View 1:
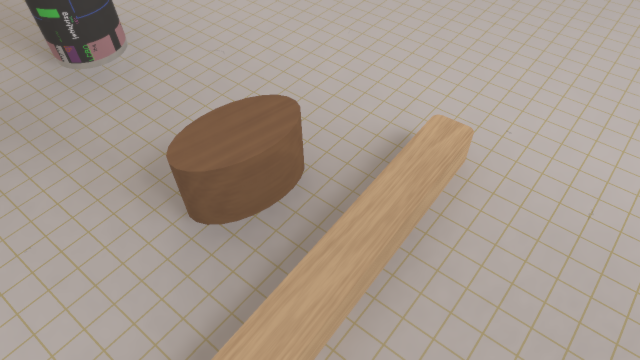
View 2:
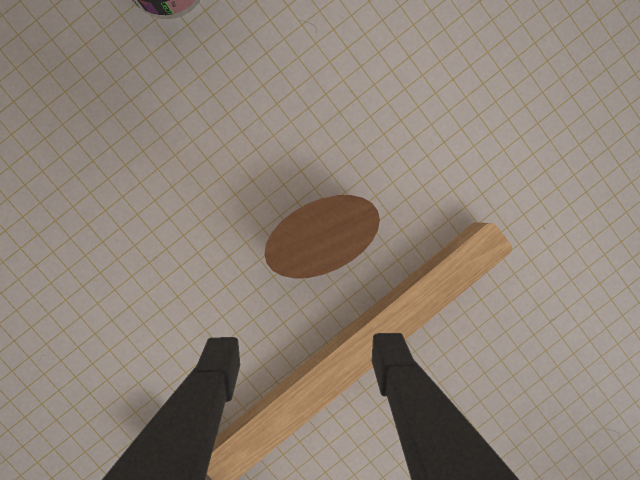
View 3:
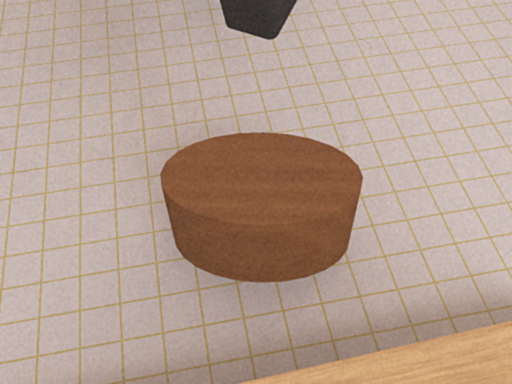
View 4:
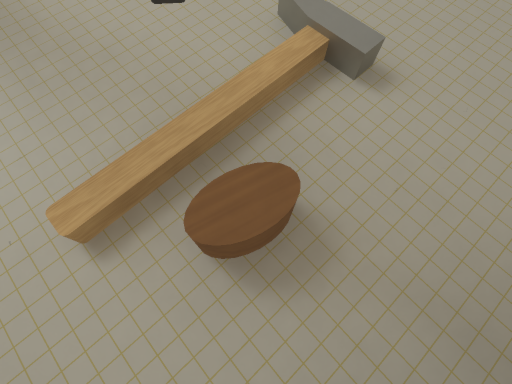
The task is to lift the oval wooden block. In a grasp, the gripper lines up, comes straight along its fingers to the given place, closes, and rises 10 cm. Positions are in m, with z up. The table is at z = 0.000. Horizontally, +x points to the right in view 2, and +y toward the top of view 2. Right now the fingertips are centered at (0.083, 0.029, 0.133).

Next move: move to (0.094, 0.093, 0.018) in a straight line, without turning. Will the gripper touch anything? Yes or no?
Yes
